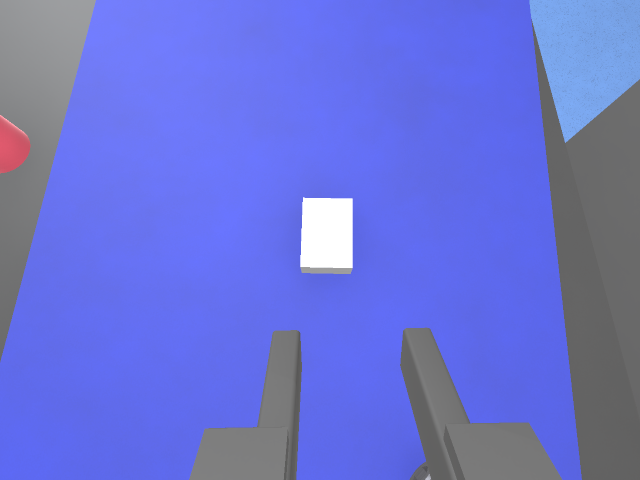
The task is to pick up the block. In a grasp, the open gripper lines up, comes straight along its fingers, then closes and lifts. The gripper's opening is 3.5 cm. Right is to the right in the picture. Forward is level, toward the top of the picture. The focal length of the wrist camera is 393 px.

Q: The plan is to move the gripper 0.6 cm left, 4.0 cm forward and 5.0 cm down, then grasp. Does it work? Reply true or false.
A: false

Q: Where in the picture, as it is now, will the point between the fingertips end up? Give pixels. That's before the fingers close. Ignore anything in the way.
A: (331, 266)

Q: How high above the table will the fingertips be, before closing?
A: 2.2 cm

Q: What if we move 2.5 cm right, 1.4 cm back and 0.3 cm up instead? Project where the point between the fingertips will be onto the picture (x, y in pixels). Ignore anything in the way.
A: (429, 392)

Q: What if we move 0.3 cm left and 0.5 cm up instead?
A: (342, 349)

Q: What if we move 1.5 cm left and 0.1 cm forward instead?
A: (307, 346)
